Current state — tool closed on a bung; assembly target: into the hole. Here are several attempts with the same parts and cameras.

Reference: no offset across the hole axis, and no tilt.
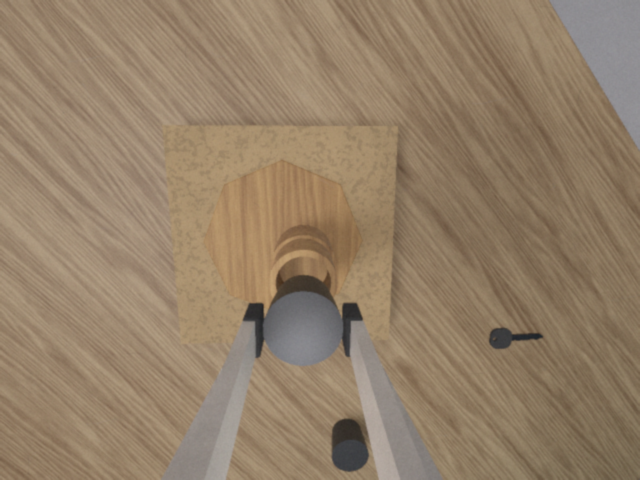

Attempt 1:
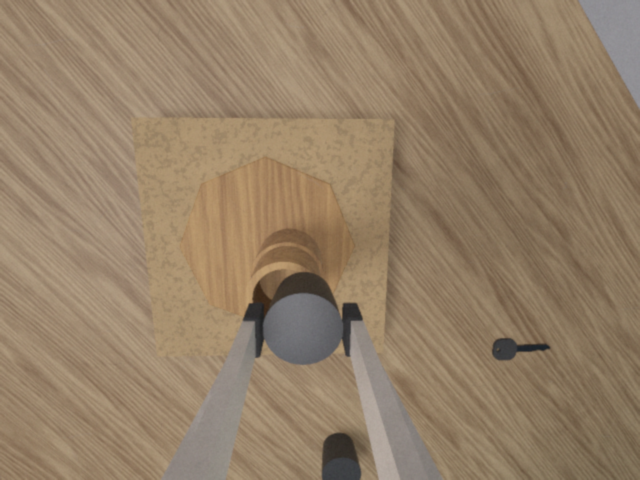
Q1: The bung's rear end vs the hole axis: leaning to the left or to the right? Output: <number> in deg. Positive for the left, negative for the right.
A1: 0

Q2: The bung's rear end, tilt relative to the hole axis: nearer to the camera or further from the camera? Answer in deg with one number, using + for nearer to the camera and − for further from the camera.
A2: -3
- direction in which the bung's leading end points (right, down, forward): [-0.03, -0.28, 0.96]
